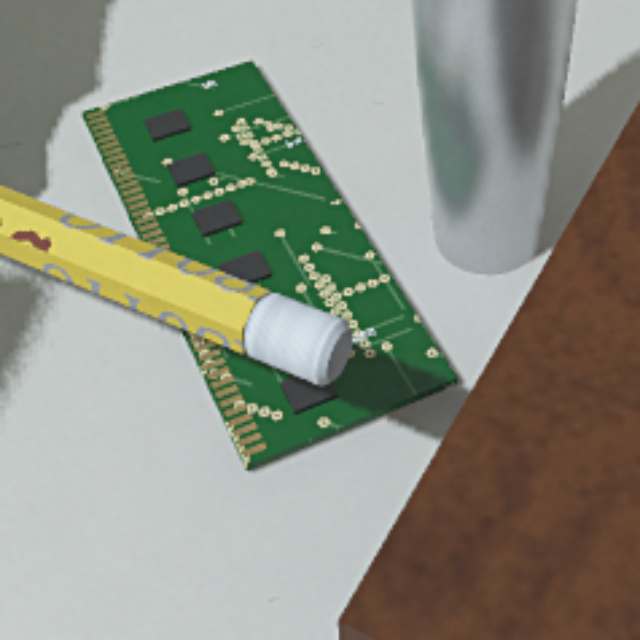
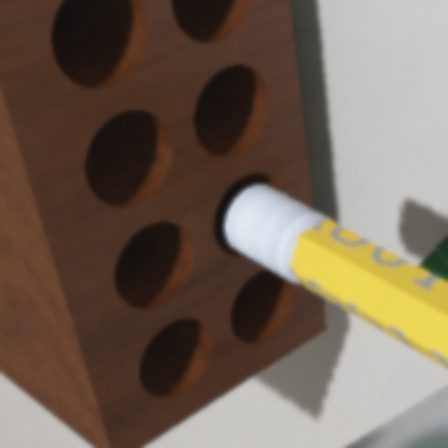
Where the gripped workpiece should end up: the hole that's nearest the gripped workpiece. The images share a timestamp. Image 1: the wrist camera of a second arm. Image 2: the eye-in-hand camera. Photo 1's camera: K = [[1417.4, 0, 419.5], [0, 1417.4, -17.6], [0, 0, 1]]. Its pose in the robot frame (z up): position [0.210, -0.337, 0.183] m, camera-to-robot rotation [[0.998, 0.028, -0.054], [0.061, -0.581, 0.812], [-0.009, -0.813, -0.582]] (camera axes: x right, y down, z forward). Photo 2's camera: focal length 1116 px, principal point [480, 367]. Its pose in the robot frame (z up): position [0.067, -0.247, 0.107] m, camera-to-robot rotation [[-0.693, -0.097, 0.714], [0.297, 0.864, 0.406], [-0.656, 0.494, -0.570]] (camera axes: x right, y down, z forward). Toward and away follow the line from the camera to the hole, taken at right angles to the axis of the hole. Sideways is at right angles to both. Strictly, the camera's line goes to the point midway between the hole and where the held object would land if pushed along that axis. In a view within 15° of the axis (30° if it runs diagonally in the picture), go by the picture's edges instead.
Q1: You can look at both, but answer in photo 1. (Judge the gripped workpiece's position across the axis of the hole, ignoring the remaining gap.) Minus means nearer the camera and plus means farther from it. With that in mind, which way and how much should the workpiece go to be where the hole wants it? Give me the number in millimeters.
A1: -1.2 mm
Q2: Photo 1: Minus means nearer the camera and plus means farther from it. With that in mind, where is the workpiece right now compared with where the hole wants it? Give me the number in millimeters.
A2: +1.2 mm
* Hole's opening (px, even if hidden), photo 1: [501, 412]
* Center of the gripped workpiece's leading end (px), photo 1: [339, 355]
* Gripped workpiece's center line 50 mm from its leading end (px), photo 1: [35, 233]
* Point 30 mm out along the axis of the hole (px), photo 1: [292, 328]
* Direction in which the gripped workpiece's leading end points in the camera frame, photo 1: [0.89, 0.25, -0.37]
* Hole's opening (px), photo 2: [130, 159]
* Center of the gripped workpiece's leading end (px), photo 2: [248, 215]
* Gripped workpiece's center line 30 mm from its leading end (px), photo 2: [421, 311]
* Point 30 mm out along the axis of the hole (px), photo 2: [276, 242]
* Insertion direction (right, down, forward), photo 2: [-0.75, -0.43, 0.50]
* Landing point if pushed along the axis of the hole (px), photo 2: [139, 154]
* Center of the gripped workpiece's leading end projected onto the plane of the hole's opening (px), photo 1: [500, 420]
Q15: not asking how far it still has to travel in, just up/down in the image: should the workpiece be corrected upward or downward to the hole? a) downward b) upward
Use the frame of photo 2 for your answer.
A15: a
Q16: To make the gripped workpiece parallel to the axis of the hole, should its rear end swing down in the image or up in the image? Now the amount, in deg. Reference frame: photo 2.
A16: 0 deg
